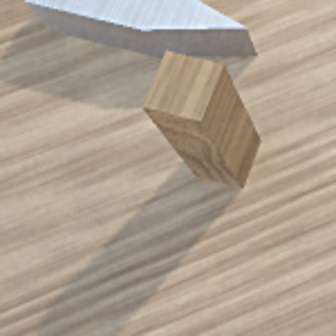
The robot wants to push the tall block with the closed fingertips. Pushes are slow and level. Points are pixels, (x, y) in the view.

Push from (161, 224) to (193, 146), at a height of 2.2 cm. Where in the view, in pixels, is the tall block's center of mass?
(208, 125)

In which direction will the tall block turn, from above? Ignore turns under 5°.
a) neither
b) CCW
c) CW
c
